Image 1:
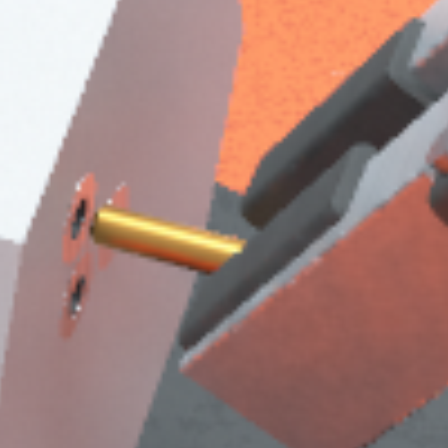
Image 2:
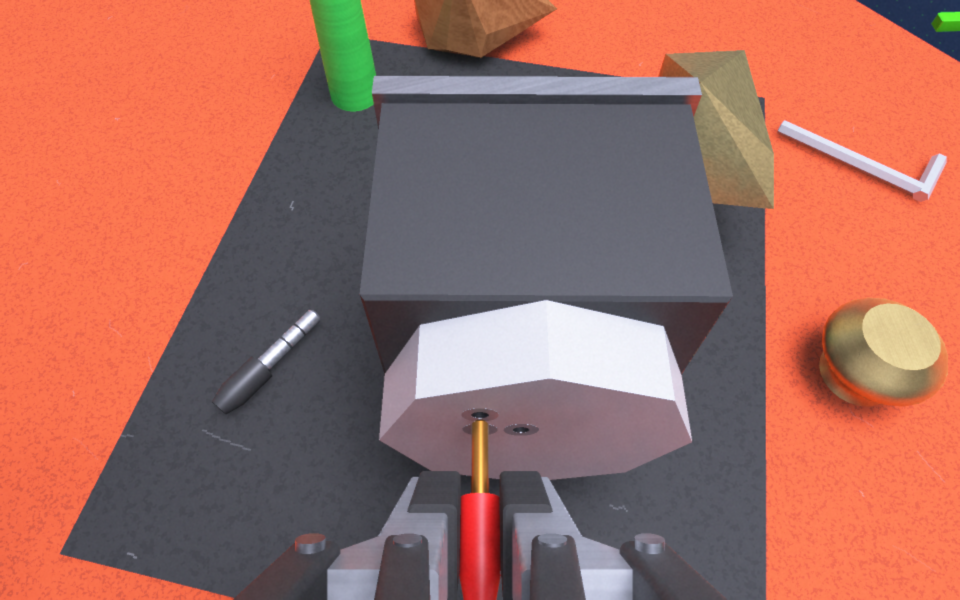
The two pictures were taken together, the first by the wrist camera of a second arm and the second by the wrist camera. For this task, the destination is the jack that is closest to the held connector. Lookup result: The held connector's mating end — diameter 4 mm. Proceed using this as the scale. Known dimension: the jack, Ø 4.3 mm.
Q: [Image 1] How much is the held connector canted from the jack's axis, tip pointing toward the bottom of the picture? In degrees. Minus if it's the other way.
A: 0
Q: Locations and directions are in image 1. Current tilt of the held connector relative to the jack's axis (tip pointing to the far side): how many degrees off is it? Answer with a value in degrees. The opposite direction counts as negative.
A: 0
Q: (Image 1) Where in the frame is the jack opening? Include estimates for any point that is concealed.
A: (78, 218)
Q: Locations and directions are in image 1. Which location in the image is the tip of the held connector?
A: (94, 223)
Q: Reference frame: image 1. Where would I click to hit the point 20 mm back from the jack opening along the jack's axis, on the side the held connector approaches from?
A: (281, 273)
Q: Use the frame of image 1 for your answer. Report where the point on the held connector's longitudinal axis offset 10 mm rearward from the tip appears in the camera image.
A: (195, 249)
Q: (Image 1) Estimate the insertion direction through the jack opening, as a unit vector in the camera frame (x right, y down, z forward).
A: [-0.94, -0.25, 0.21]
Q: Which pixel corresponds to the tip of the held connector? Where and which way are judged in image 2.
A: (480, 421)
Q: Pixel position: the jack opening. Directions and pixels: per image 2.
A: (480, 415)
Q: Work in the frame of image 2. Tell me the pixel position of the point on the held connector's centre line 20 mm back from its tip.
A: (480, 507)
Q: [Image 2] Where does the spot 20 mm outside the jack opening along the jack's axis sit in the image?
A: (479, 499)
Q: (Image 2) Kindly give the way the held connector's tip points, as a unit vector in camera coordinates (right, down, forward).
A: [0.00, -0.86, 0.51]
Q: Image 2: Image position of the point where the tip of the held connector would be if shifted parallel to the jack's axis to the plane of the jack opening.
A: (480, 414)
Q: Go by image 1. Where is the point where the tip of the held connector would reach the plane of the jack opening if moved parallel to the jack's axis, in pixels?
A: (78, 218)
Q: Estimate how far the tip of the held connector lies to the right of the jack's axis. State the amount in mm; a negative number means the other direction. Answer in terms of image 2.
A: 0
